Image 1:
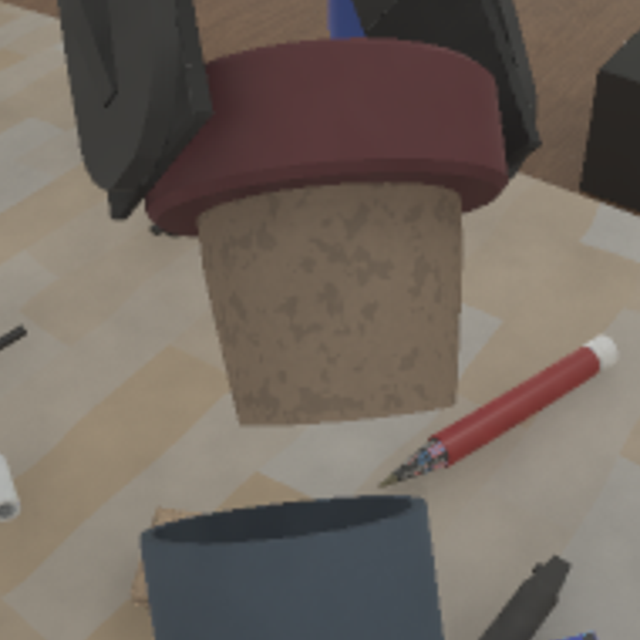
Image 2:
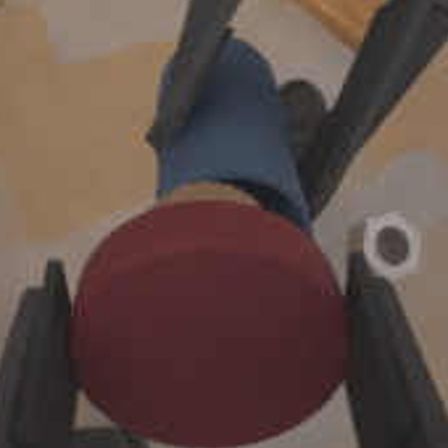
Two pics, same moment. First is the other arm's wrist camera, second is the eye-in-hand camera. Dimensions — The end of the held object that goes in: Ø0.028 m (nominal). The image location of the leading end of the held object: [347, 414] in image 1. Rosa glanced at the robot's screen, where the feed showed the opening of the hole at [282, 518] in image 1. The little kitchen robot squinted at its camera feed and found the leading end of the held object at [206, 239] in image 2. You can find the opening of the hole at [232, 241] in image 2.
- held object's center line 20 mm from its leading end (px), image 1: [330, 228]
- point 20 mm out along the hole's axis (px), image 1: [260, 339]
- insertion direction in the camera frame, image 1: [0.13, 0.98, -0.18]
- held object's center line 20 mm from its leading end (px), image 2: [208, 302]
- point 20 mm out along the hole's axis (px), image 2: [239, 302]
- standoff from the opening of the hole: 10.7 mm
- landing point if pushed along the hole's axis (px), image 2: [205, 209]
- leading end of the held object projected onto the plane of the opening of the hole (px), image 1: [360, 513]
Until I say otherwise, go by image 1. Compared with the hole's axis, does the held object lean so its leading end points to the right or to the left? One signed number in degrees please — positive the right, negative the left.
-2
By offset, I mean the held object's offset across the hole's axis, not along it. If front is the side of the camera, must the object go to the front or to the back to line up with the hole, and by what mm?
To the back, 3.8 mm.
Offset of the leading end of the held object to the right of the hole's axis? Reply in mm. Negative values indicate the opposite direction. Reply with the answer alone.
8.4
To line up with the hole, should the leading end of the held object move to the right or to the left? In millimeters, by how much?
left, 8.4 mm
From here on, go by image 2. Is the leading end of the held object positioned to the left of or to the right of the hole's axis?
left
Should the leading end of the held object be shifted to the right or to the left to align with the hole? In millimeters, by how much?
right, 4.8 mm
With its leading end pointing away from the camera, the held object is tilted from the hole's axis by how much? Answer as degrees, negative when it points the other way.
3
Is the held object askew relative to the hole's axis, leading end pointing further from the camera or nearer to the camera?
further
